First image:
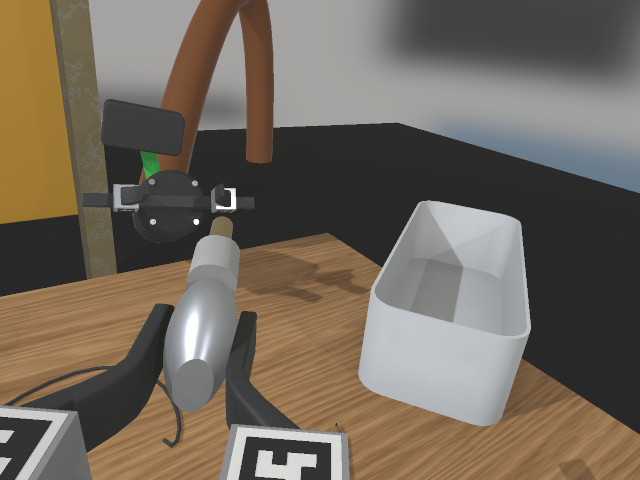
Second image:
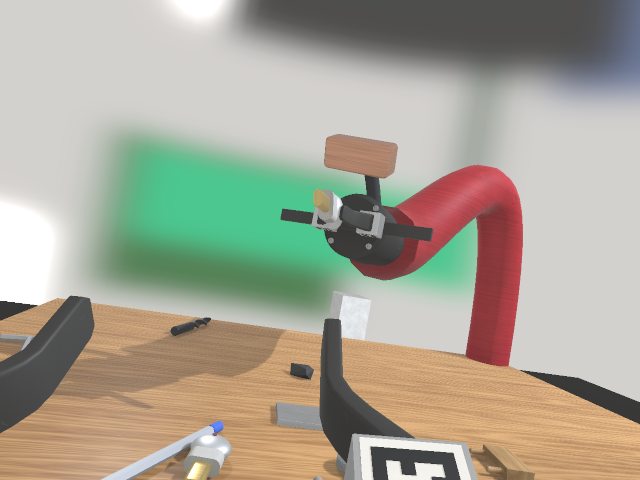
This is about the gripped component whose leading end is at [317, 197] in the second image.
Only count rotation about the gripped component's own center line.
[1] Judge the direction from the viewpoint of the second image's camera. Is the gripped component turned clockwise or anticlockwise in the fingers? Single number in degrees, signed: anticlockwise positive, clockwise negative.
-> +10.1
